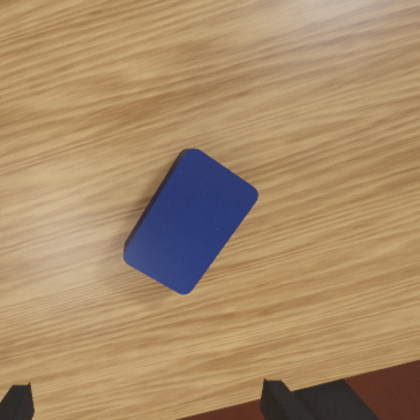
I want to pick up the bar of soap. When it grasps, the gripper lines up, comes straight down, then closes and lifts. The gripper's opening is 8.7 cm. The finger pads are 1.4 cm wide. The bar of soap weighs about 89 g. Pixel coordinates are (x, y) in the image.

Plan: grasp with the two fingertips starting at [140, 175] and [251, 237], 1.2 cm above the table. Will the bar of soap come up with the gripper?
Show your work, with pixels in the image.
Way in: clear.
The fingers overlap it by 1.3 cm from their tips.
Width at the pads: 5.4 cm
Once gripped, the pads press on it head-on.
Weight: about 89 g
Center of mass: [185, 223], 1.3 cm horizontally from the middle of where it's gripped
The pads can hold that.
Answer: Yes.
